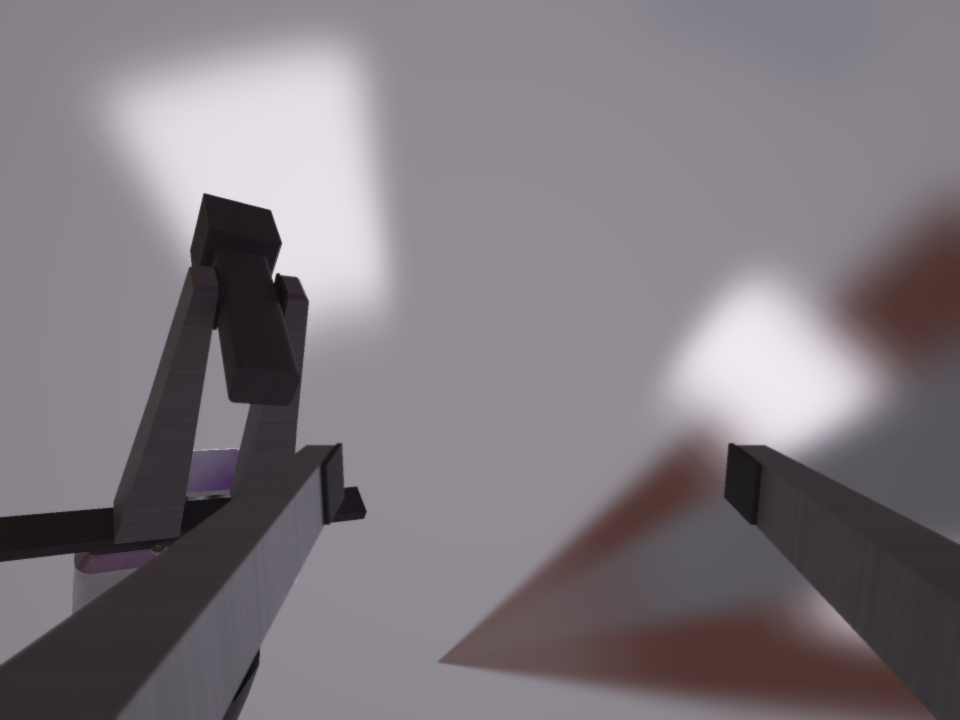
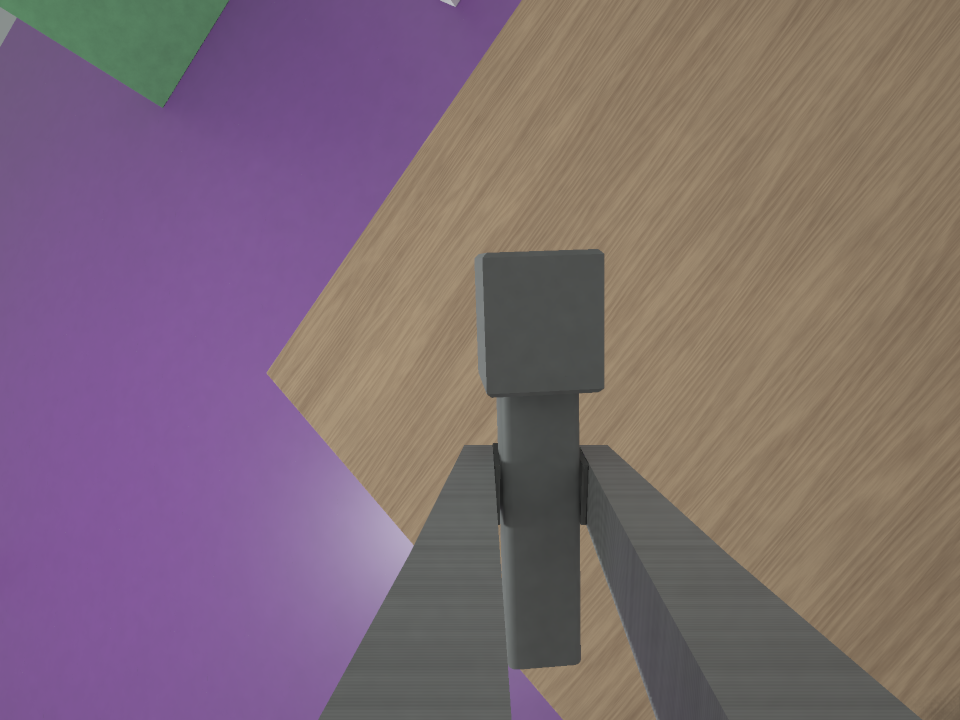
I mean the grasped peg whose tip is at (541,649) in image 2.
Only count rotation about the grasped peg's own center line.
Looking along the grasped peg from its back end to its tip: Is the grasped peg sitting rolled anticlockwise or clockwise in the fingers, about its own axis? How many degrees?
4° anticlockwise
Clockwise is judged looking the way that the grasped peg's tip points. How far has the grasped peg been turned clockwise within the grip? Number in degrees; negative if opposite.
-4
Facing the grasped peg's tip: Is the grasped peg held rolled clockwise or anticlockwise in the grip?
Clockwise
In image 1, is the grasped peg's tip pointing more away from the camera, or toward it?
Toward
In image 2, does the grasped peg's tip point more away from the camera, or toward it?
Away
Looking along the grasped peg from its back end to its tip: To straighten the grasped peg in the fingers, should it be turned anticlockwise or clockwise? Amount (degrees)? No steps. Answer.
4° clockwise
